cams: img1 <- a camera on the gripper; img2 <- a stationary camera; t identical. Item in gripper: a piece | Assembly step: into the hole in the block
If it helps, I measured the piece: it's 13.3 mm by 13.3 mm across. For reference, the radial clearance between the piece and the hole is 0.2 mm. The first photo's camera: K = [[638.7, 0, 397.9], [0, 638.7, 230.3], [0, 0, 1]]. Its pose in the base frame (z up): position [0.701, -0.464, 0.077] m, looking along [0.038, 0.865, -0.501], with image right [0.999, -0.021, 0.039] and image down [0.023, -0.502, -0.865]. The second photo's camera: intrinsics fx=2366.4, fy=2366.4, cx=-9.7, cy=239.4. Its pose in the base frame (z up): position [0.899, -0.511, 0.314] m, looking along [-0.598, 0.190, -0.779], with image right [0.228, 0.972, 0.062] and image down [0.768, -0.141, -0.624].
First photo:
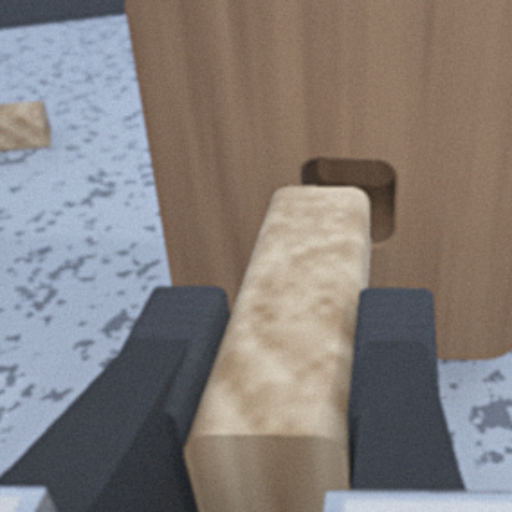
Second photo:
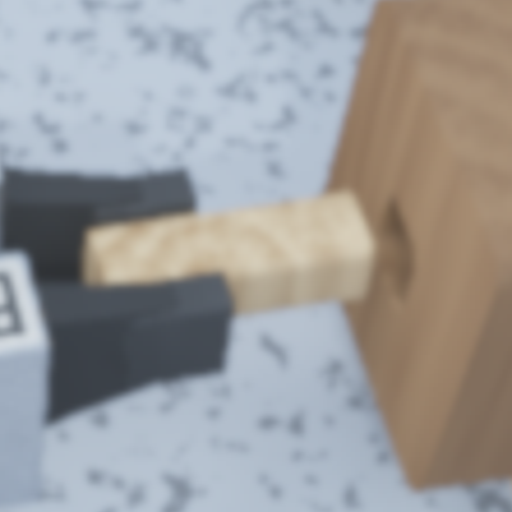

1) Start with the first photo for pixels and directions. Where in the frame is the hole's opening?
(348, 204)
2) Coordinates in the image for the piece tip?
(322, 228)
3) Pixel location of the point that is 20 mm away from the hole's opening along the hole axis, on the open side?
(335, 282)
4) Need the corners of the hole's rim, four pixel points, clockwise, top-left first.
(299, 159), (396, 163), (393, 246), (302, 242)
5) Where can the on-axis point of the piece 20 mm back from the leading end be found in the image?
(303, 323)
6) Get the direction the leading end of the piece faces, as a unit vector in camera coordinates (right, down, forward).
[0.01, -0.54, 0.84]
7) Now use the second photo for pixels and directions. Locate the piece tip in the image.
(355, 244)
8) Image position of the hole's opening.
(394, 251)
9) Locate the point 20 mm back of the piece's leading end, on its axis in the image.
(230, 264)
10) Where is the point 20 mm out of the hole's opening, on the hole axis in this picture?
(270, 267)
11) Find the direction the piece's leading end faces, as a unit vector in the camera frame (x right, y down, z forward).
[0.98, -0.15, 0.14]
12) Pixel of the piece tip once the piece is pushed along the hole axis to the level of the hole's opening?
(386, 240)
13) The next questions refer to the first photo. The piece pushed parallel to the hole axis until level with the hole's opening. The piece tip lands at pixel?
(326, 211)
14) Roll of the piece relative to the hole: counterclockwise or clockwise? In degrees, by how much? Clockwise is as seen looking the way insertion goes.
1.7 degrees counterclockwise
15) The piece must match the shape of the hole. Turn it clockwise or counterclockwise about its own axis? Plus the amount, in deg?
1.7 degrees clockwise
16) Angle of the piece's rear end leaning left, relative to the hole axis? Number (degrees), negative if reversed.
-0.5
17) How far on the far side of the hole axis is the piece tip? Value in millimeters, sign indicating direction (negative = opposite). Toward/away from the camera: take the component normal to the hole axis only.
2
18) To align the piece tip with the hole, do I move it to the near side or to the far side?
Near side
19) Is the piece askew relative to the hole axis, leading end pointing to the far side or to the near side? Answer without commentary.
Near side
